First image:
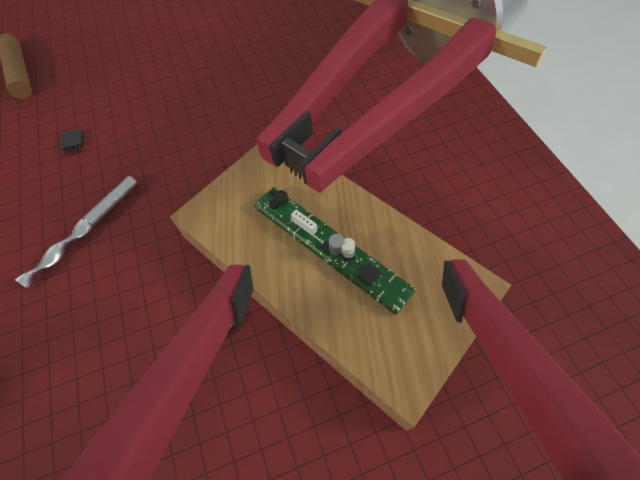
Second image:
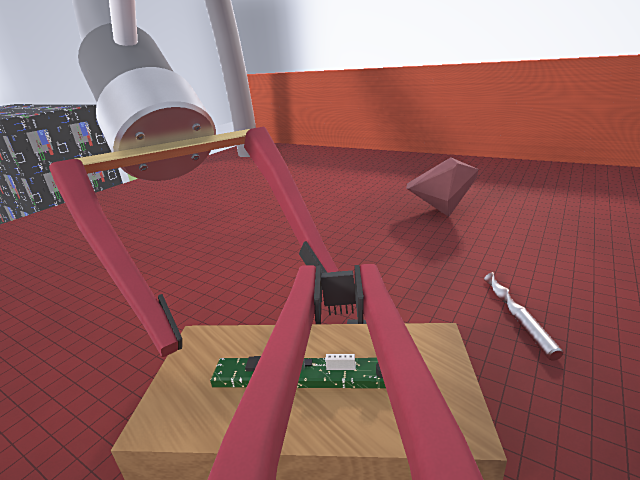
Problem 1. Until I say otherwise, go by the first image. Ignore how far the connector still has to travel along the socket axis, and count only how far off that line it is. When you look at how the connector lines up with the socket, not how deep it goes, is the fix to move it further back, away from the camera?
No
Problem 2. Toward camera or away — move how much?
3.9 mm toward the camera.
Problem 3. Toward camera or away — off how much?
3.9 mm away from the camera.
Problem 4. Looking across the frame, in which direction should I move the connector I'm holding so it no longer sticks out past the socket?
To the left.
